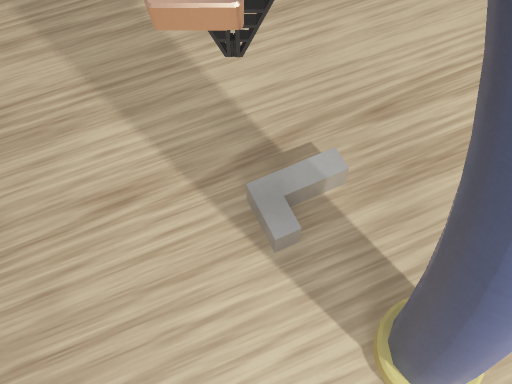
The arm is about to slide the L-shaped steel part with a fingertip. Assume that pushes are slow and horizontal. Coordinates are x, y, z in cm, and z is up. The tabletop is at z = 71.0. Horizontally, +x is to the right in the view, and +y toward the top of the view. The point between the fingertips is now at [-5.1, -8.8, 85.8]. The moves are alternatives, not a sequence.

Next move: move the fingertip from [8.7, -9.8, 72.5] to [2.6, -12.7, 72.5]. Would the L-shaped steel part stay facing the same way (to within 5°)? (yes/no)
yes

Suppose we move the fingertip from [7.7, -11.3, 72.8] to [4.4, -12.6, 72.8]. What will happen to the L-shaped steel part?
It slides along with almost no turn.

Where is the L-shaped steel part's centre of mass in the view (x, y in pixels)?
[292, 194]

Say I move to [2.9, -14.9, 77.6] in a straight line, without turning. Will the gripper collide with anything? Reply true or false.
false

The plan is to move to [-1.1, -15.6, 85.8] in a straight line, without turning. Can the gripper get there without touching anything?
Yes

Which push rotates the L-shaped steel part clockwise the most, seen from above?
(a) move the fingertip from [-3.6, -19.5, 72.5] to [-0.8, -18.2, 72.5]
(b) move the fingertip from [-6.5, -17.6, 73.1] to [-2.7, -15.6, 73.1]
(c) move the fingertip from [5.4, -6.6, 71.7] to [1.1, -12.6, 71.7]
(c)
